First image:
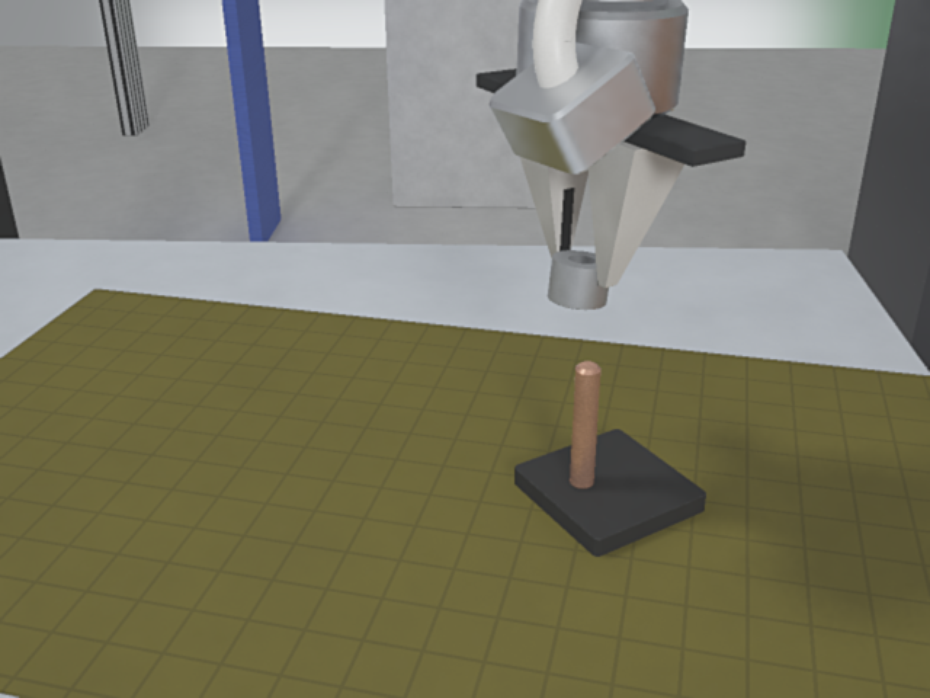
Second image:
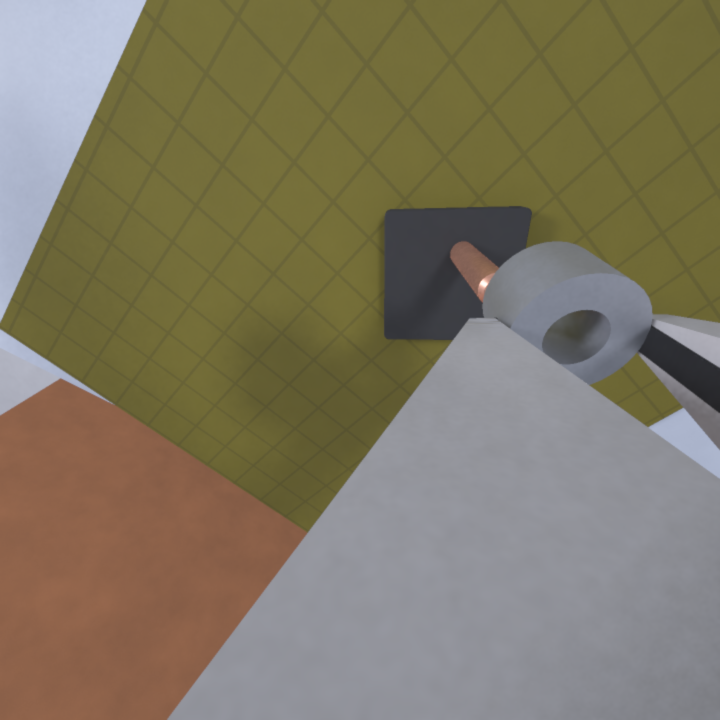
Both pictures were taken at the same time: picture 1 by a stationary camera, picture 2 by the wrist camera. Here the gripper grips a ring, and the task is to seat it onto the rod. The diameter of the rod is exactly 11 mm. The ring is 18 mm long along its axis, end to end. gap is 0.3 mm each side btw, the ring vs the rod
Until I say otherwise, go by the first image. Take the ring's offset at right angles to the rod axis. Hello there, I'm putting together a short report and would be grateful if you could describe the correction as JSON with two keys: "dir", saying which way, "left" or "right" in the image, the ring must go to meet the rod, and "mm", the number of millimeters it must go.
{"dir": "right", "mm": 6.3}
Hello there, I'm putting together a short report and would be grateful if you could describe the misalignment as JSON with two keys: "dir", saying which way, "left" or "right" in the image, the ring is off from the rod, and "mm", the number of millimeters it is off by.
{"dir": "left", "mm": 6.3}
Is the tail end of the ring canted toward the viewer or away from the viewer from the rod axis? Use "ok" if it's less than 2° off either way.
away
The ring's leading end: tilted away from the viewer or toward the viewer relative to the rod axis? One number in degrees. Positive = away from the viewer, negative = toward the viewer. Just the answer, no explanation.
-6
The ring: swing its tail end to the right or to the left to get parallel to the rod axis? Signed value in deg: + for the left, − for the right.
5
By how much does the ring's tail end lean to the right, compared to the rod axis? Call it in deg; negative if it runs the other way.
5
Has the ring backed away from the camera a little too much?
No
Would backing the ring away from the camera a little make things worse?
No
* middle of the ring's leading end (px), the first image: [576, 299]
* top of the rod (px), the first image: [588, 365]
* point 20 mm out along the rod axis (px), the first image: [590, 324]
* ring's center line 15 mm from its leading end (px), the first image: [581, 265]
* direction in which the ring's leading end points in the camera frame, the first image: [-0.09, 0.92, 0.38]
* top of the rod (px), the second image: [496, 291]
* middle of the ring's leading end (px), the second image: [539, 297]
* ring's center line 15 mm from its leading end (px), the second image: [569, 331]
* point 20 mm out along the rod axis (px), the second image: [516, 312]
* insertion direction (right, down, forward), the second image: [0.08, -0.46, 0.89]
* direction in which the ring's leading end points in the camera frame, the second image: [0.04, -0.57, 0.82]
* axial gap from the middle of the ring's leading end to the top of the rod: 34.3 mm
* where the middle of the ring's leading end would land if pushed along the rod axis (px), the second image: [498, 263]
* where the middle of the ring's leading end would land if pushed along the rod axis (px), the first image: [573, 371]
